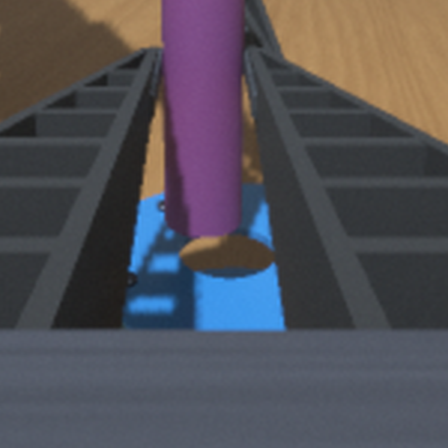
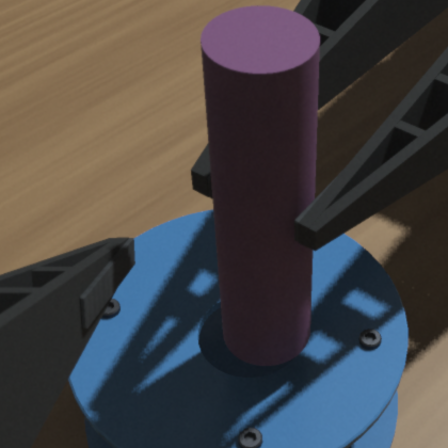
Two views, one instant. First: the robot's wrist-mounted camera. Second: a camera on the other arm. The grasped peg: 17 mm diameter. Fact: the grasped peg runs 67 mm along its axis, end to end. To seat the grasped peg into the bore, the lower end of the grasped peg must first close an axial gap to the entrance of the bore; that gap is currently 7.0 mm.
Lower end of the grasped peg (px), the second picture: (266, 330)
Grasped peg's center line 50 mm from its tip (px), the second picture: (262, 132)
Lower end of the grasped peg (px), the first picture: (203, 218)
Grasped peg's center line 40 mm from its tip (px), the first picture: (203, 42)
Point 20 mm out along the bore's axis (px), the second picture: (247, 268)
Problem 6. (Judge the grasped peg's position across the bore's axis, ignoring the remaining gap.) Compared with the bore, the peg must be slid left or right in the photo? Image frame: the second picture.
Left
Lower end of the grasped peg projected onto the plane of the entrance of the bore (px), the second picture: (267, 351)
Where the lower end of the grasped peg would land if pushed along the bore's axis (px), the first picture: (203, 246)
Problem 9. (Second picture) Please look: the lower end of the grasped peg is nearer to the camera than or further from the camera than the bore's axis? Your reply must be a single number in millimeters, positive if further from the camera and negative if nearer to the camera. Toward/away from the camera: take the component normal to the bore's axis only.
-5
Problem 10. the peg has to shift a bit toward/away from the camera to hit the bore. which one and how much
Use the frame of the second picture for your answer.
away, 5 mm
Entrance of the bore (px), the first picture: (227, 251)
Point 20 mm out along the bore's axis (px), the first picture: (228, 166)
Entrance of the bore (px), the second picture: (250, 333)
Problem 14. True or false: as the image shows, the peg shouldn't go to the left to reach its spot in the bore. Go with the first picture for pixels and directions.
True
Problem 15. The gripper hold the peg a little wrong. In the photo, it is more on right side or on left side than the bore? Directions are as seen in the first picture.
Left side
